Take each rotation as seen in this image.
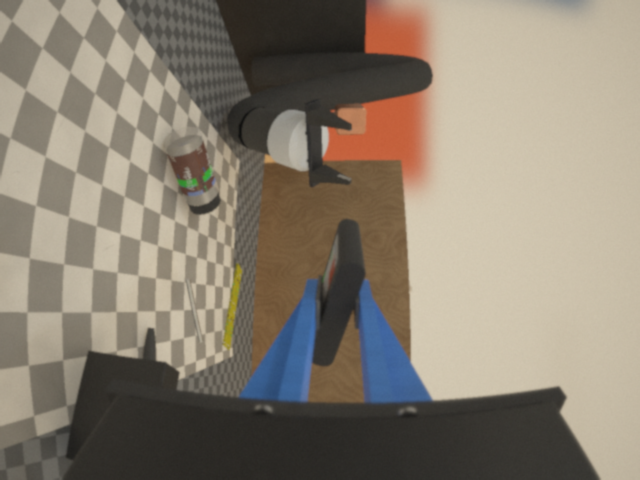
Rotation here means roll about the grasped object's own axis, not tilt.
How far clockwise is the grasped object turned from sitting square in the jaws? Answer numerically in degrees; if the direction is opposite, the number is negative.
14.9
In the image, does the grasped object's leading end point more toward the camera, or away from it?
away
